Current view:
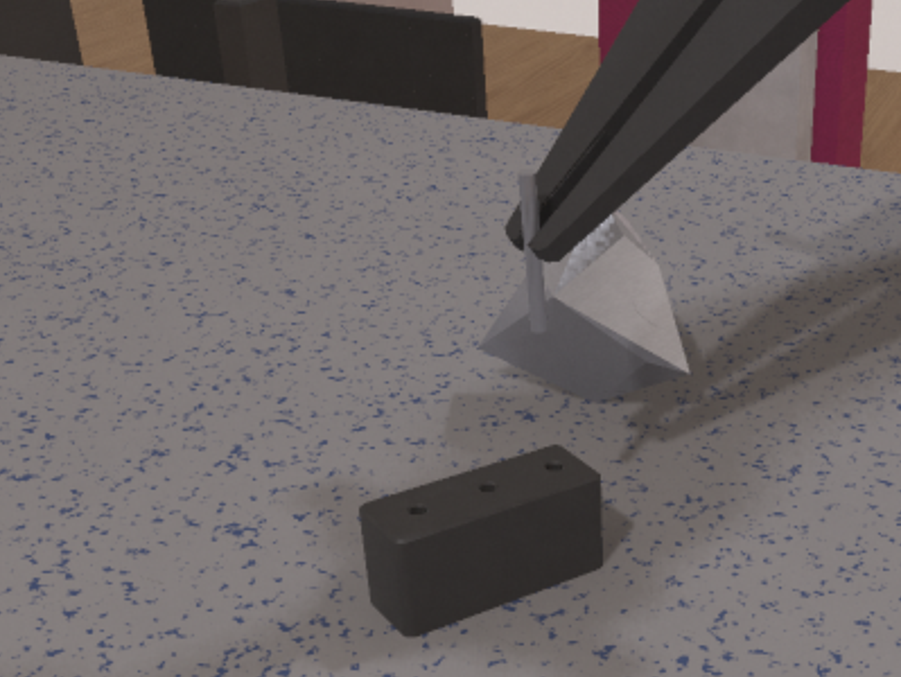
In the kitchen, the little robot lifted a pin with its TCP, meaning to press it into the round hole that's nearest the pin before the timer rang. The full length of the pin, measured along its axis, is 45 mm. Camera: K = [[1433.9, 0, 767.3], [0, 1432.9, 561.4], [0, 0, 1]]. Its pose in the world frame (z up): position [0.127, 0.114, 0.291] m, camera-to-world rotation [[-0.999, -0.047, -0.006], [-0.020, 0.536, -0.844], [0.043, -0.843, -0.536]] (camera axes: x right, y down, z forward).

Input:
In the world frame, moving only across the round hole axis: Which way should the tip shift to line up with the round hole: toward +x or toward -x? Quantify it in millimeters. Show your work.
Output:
Move to the right ≈ 2.6 mm, along [-0.99, -0.17, 0.00]
Move away from the viewer ≈ -3.3 mm, along [0.17, -0.99, 0.00]
x: 2.6 × -0.99 + -3.3 × 0.17 = -3.1 mm
Answer: -x, 3.1 mm
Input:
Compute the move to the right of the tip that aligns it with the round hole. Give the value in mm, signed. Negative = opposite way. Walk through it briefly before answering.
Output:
Tip at (539, 329), round hole at (554, 466)
Gap along the axis ≈ 42.3 mm
Pushed straight in, it lands at (545, 461)
Its miss has a component of 9.0 px to the left
Scale that way ≈ 3.4 px/mm
Offset = 9.0 / 3.4 = 2.6 mm
Answer: 2.6
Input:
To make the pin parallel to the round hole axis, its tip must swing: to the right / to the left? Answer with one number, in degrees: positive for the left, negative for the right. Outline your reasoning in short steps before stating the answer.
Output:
Tip at (539, 329)
30 mm back along its center line: (531, 227)
If it were straight, that would be at (534, 226)
The difference has a component of 3.3 px to the left
At about 3.74 px/mm, that's 3.3 / 3.74 = 0.9 mm
Its top leans asin(0.9 / 30) = 2° that way, so its tip points to the right
Answer: 2
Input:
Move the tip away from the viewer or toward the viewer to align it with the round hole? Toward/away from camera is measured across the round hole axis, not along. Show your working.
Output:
Tip at (539, 329), round hole at (554, 466)
Gap along the axis ≈ 42.3 mm
Pushed straight in, it lands at (545, 461)
Its miss has a component of 5.3 px away from the viewer
Scale that way ≈ 1.61 px/mm
Offset = 5.3 / 1.61 = 3.3 mm
Answer: Toward
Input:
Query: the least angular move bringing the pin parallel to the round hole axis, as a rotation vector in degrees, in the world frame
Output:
[3, -1, 0]
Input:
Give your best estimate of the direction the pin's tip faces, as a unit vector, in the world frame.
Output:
[-0.02, -0.05, -1.00]
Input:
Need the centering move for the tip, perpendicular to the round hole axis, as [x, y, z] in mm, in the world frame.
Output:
[-3.1, 2.8, 0.0]
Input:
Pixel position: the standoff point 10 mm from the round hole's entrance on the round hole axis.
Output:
(553, 436)
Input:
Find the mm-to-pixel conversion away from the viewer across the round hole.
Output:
1.6
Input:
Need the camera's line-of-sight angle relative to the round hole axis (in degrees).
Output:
61°
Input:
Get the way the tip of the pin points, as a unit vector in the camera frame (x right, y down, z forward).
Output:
[-0.02, 0.82, 0.58]
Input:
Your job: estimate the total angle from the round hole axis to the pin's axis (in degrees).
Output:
3°
